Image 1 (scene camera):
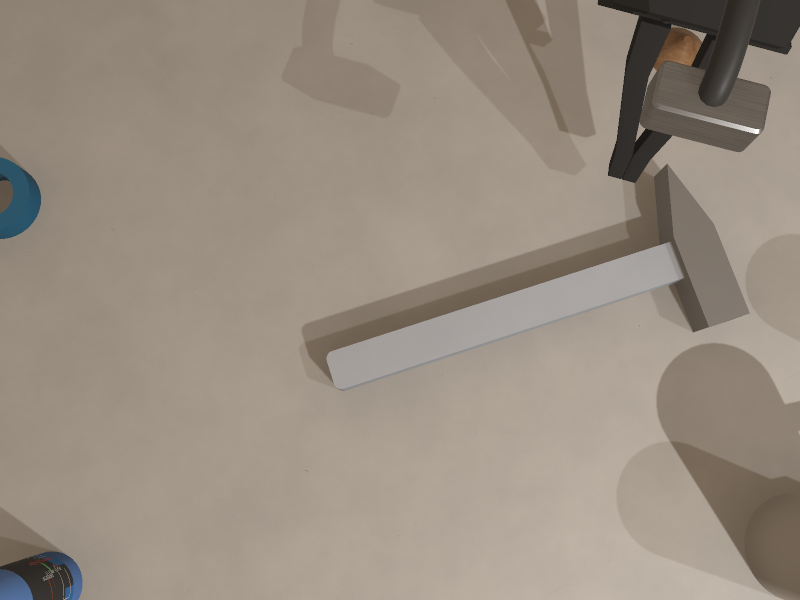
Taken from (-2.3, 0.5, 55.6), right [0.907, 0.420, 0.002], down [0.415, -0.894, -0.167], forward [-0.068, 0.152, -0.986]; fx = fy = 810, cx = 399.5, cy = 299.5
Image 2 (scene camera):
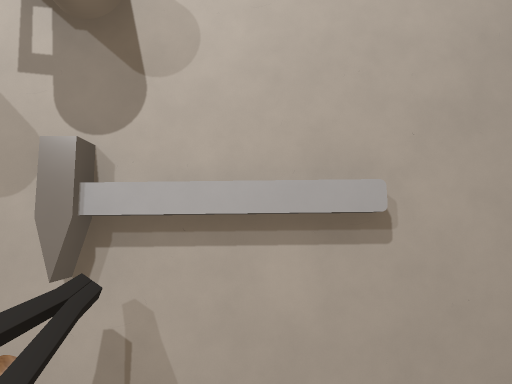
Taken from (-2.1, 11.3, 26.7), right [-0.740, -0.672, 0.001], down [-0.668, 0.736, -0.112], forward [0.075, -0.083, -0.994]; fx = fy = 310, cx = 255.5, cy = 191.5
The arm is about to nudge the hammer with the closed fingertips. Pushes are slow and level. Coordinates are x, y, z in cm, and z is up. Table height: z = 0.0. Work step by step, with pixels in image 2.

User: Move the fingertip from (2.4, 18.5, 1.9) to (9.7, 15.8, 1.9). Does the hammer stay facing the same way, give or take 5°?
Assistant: Center of mass: (87, 195)
Path: (151, 255) to (111, 169)
Looking along the push, its line passes 2.8 cm right of the center of mass.
Pushing on the right turns it counterclockwise.
Answer: No.
